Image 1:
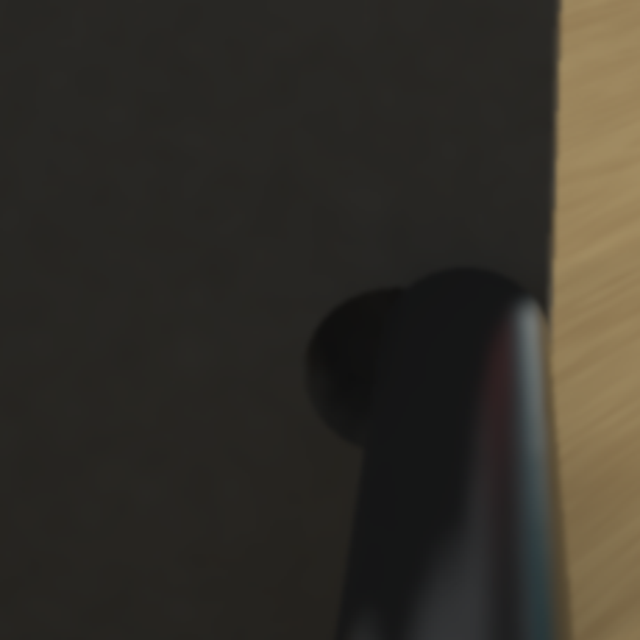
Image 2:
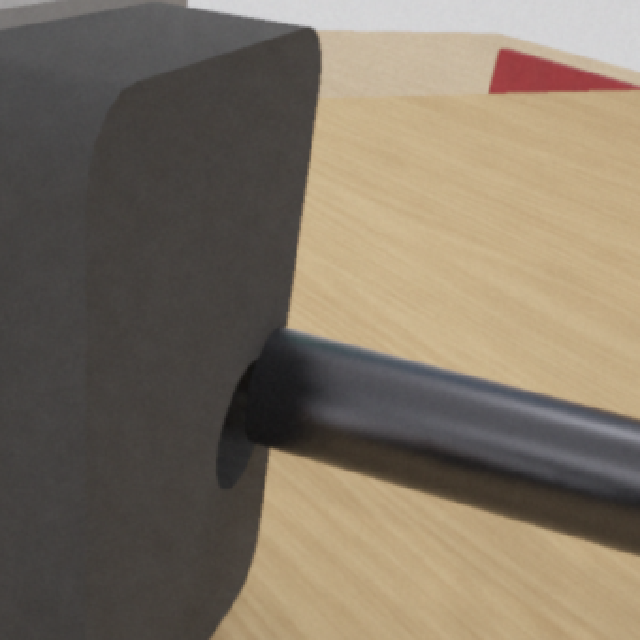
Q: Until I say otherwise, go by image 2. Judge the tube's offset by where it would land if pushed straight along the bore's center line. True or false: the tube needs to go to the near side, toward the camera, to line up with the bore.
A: True

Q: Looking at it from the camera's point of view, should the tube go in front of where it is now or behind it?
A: front

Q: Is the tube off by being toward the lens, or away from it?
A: Away from the lens, 4.6 mm.

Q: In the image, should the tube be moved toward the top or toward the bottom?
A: Bottom

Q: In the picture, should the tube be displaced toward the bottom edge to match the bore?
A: Yes
